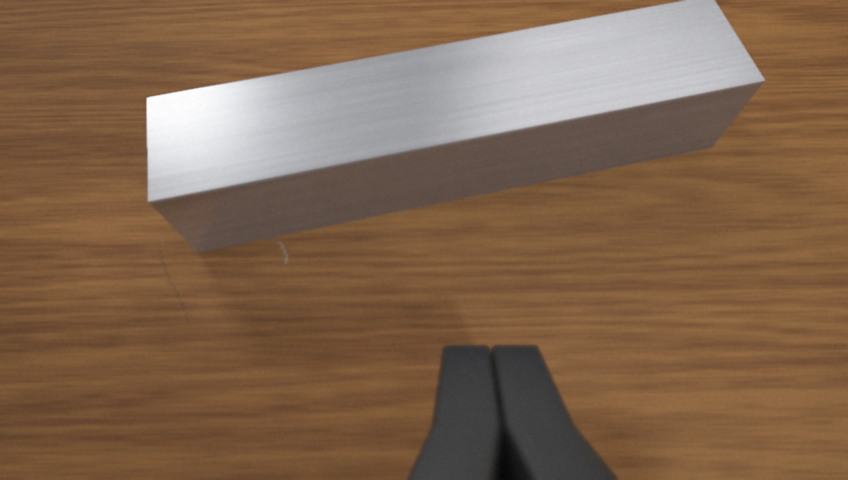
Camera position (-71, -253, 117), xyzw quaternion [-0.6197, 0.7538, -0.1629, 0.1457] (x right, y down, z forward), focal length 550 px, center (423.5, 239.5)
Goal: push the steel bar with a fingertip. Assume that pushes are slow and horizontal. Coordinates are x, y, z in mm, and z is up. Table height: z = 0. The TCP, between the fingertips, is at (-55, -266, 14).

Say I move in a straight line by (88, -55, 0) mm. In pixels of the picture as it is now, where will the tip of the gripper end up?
(615, 4)

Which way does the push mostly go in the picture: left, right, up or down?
up

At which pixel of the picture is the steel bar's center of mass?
(453, 125)

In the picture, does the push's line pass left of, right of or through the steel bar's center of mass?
Right of it

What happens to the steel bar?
It slides, and turns counterclockwise by about 30° (seen from above).
